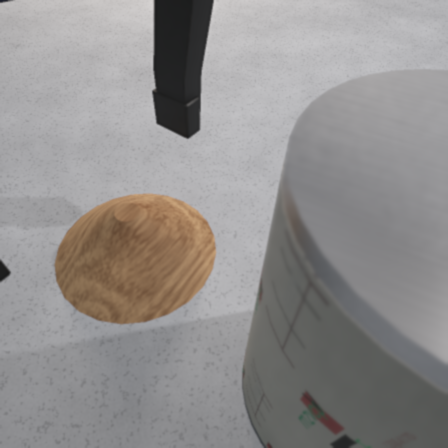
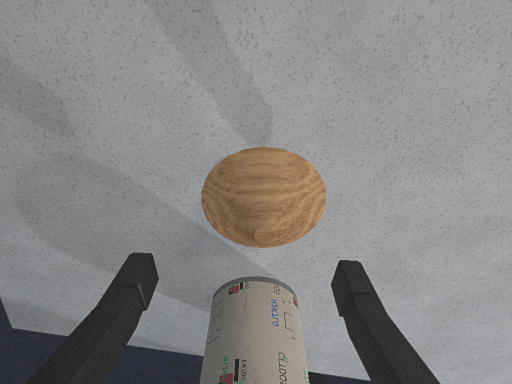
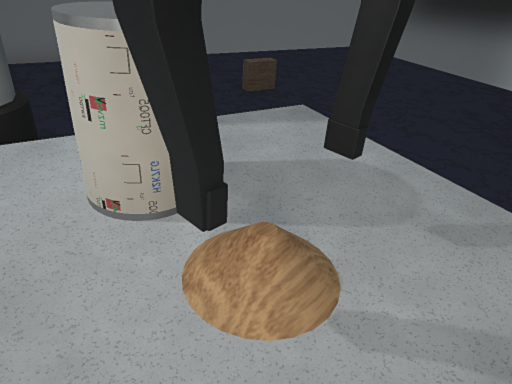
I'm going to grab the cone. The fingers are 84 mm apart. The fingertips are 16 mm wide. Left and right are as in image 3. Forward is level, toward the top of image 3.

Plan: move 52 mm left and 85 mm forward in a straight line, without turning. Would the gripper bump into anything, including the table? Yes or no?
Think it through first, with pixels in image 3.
Path of the gripper's tip: (284, 178) to (195, 109)
Height above the table: 53 mm to 53 mm
After 69 mm, a finger hits the can at (141, 137).
Answer: Yes
